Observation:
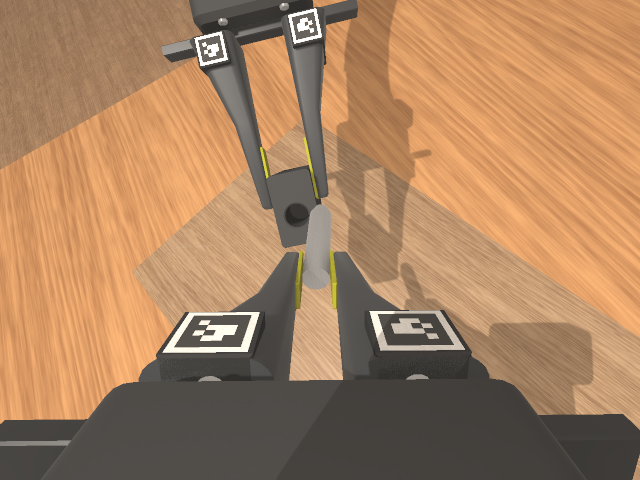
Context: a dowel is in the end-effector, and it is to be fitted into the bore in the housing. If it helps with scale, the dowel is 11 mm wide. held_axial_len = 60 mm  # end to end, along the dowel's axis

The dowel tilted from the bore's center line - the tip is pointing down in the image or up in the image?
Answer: up
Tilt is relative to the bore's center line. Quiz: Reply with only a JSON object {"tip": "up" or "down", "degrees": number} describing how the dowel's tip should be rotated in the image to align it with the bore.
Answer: {"tip": "down", "degrees": 19}
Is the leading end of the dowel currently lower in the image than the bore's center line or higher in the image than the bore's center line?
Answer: higher
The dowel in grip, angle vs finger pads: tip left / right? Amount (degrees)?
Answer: right, 3°
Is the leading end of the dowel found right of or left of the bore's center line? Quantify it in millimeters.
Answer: right, 14 mm
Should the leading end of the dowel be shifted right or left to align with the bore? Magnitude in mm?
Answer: left, 14 mm
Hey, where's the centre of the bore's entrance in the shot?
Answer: x=296, y=215
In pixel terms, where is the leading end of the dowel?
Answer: x=321, y=210
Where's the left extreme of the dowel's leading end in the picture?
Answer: x=314, y=210
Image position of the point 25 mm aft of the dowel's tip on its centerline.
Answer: x=319, y=234
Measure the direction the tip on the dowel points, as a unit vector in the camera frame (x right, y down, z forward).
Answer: [0.04, -0.52, 0.85]
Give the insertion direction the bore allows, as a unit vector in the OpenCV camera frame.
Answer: [0.02, -0.22, 0.98]
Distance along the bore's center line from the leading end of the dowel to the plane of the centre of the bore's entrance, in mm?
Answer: Unclear when looking along the axis: about 0 to 19 mm. A side view would help.
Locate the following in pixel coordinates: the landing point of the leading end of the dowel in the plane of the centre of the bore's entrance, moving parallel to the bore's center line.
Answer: x=321, y=207
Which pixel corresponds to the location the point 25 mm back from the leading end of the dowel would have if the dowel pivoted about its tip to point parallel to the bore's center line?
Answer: x=320, y=217
